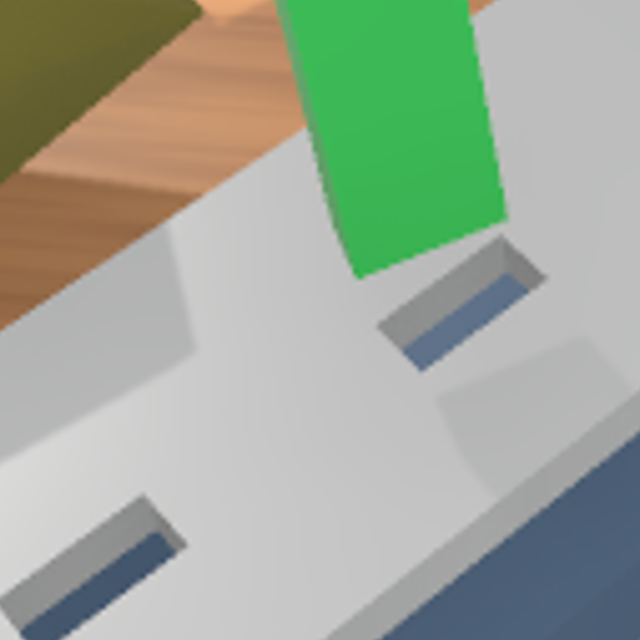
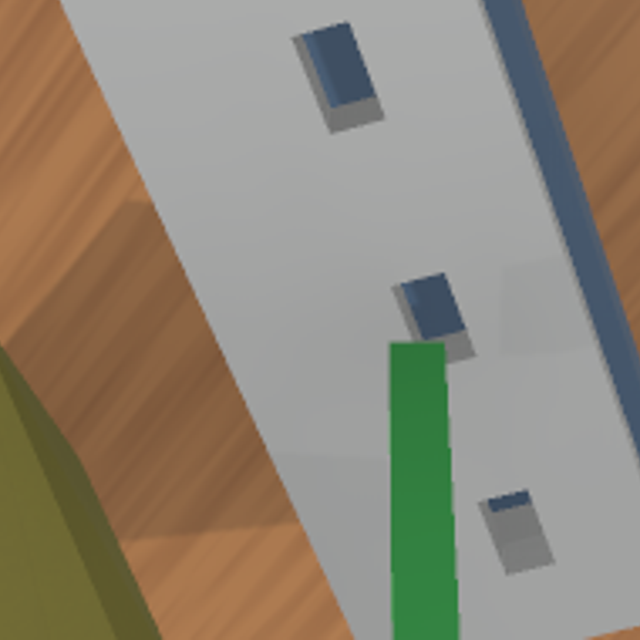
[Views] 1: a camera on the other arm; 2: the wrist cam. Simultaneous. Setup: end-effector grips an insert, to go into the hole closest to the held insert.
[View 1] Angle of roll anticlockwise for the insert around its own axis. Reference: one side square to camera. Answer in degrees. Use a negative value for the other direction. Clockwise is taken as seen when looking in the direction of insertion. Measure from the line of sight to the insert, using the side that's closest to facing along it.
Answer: 9.7

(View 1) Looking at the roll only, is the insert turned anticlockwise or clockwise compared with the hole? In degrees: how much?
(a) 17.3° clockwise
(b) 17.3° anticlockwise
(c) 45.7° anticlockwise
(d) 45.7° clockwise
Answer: a

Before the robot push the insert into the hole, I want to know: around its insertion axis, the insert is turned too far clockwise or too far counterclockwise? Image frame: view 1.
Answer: Too far clockwise

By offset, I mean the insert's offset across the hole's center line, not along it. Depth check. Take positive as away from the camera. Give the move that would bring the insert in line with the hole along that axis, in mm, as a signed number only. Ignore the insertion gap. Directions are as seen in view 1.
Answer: -1.5

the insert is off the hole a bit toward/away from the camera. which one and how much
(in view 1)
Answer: away, 1.5 mm

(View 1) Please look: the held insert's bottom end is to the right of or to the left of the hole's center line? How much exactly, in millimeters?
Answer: 1.5 mm left

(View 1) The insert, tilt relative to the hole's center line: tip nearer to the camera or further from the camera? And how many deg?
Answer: 0.0°

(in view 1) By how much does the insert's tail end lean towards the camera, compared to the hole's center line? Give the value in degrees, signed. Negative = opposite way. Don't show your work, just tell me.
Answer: 0.0
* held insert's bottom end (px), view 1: (420, 222)
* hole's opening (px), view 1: (461, 302)
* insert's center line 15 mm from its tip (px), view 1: (385, 62)
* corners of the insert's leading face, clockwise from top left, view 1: (332, 225), (481, 166), (508, 219), (356, 280)
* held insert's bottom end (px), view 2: (416, 386)
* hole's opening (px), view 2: (434, 322)
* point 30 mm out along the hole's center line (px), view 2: (446, 589)
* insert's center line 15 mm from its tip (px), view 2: (420, 519)
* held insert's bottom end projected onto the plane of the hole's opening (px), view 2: (415, 332)
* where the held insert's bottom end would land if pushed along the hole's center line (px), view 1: (435, 289)
